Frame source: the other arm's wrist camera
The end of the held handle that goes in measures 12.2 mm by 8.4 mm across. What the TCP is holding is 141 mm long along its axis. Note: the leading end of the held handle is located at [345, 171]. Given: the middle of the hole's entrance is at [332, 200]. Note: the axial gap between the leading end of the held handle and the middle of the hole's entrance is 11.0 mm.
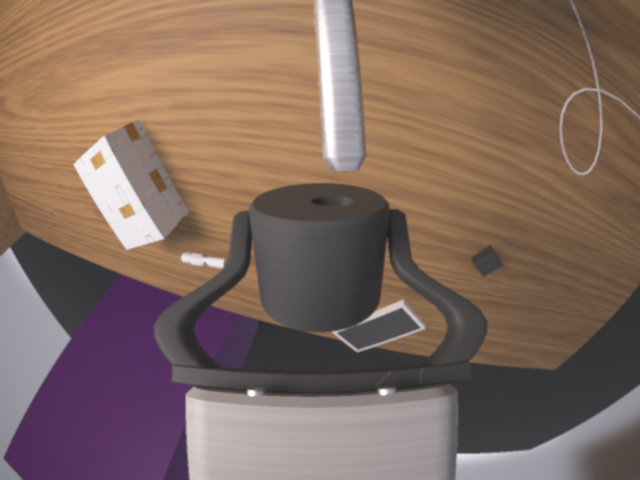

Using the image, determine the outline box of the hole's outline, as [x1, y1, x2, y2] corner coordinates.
[311, 196, 354, 205]
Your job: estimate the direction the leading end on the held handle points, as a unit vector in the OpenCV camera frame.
[0.06, 0.97, 0.23]
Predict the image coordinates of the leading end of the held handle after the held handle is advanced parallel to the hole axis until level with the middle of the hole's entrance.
[345, 208]
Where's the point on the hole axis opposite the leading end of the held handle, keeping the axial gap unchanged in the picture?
[332, 166]
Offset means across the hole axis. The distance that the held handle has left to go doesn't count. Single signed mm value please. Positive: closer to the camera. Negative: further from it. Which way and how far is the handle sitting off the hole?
7.1
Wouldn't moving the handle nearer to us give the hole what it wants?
No
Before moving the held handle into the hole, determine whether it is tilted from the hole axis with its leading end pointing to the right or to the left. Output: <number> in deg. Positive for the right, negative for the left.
3
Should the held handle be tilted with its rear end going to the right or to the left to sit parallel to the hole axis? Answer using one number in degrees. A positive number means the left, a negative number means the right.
-3
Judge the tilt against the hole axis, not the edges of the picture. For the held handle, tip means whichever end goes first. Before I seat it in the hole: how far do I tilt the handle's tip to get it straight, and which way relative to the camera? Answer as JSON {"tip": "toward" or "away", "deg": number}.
{"tip": "away", "deg": 12}
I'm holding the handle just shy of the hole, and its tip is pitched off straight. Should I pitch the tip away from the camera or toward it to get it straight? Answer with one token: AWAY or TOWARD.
AWAY
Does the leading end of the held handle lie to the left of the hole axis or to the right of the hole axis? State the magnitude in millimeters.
3.8 mm right
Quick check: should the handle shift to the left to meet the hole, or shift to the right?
It should shift to the left.
